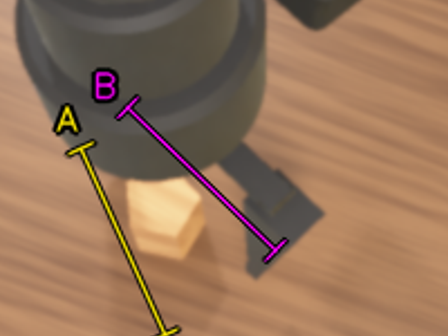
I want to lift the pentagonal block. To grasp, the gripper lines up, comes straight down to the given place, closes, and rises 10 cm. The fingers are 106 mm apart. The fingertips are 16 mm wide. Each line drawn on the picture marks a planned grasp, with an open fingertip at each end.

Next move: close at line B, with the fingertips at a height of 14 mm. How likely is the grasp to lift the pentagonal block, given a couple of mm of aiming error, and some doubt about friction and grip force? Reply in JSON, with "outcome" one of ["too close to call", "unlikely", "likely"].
{"outcome": "unlikely"}
